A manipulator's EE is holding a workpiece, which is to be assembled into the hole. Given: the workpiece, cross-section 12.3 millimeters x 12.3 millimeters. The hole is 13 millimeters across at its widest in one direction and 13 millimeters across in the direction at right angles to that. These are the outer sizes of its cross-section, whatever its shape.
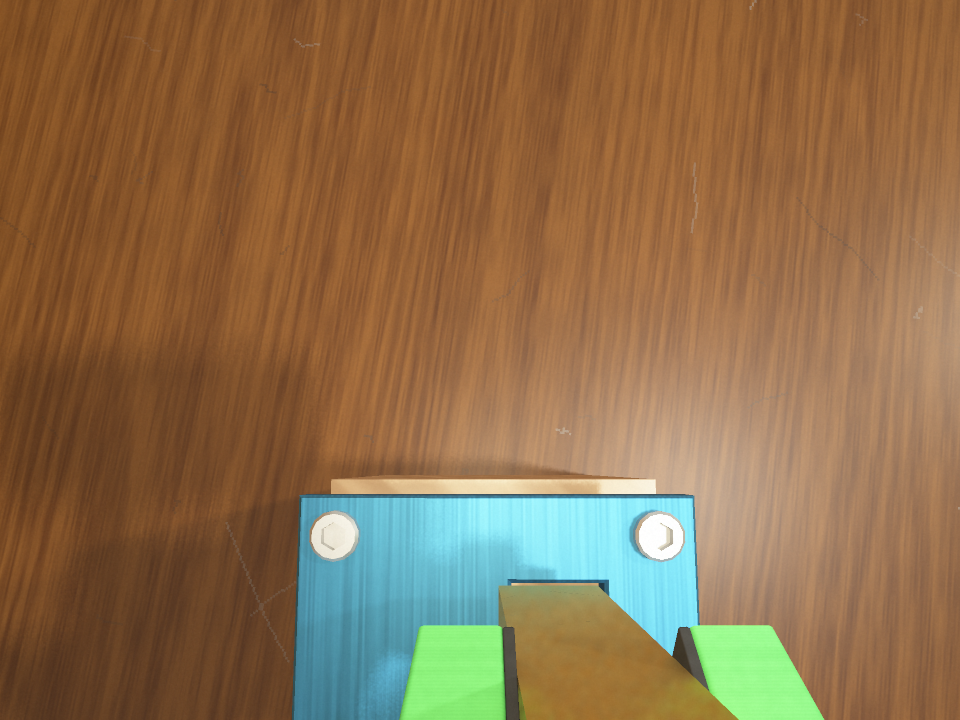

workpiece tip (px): (548, 637)
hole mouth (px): (559, 632)
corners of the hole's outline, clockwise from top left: (511, 583), (604, 583), (607, 681), (512, 681)
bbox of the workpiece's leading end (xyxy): [498, 585, 600, 690]
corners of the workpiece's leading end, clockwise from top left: (498, 585), (597, 585), (600, 690), (498, 690)
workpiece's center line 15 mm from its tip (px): (564, 671)
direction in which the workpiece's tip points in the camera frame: [0.00, 0.14, 0.99]

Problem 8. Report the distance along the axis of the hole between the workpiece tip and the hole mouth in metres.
Can't tell exactly when looking along the axis: about 0.005 to 0.016 m. A look from the side would help.
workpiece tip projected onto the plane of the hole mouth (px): (541, 618)

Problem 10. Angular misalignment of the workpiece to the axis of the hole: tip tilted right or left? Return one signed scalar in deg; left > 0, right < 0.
1

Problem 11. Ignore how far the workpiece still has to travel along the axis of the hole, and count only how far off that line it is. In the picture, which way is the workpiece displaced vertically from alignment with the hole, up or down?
Up
